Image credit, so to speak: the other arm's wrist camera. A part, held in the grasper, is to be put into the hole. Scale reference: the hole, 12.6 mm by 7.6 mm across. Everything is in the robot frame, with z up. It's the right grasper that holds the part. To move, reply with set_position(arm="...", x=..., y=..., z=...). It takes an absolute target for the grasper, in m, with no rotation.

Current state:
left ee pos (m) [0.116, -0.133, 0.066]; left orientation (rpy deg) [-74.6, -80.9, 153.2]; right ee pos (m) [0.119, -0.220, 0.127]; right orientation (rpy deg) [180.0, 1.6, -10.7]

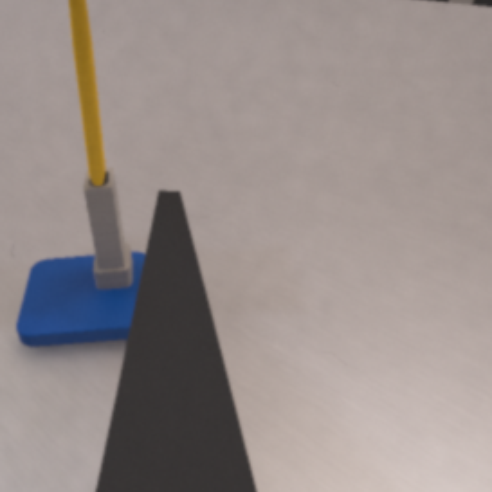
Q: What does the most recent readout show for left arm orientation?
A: [-74.6, -80.9, 153.2]
